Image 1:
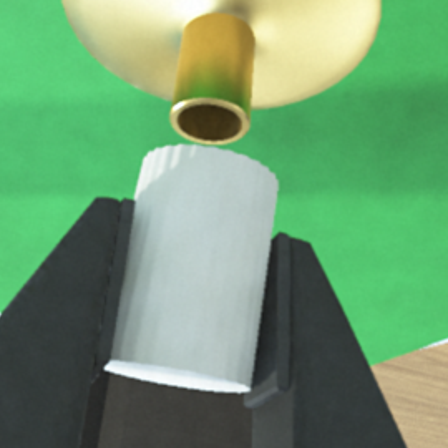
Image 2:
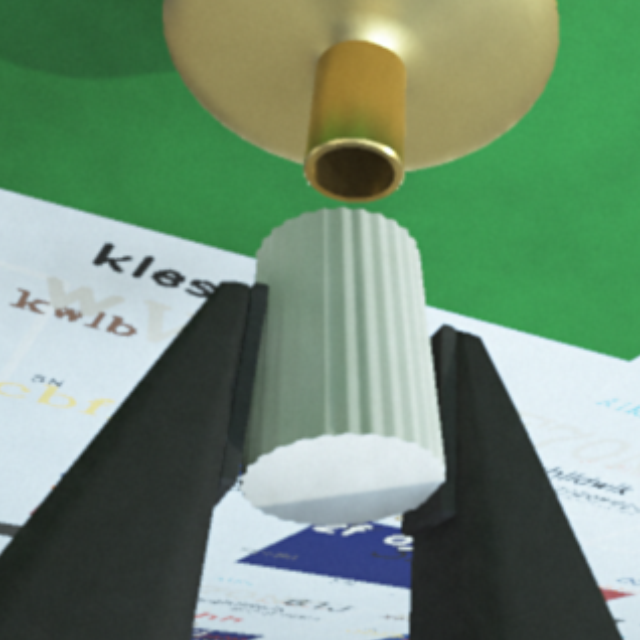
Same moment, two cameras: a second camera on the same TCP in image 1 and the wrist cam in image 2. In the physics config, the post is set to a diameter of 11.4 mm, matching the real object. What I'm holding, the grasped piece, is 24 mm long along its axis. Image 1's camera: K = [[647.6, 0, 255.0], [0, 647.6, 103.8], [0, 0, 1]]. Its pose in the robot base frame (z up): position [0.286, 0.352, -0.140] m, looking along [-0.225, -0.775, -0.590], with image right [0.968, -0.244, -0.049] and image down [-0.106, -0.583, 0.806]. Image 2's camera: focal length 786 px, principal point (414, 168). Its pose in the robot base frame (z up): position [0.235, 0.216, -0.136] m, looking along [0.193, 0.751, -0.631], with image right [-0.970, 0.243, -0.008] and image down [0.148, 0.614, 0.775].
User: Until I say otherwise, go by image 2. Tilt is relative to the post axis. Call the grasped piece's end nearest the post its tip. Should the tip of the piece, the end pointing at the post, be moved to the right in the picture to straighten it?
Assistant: Yes

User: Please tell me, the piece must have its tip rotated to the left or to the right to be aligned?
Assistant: To the right.

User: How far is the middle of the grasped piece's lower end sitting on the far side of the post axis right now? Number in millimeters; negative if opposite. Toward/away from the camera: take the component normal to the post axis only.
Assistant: 3

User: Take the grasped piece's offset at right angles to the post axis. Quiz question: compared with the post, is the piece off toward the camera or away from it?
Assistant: Away from it

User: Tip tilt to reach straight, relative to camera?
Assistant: 7° toward the camera.

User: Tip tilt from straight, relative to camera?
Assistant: 7° away from the camera.
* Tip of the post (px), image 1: (209, 123)
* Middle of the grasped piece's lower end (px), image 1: (210, 175)
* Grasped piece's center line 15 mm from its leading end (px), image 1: (188, 292)
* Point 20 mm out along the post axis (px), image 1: (194, 257)
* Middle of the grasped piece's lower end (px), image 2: (338, 263)
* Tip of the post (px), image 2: (353, 173)
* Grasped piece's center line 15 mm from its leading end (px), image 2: (341, 387)
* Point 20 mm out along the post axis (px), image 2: (342, 334)
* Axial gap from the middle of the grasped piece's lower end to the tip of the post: 10 mm
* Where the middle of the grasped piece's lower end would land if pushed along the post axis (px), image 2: (344, 189)
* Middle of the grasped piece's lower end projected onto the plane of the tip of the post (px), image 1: (217, 111)

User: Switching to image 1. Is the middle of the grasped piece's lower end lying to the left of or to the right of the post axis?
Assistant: Right

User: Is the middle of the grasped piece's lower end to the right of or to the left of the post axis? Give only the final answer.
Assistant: Right
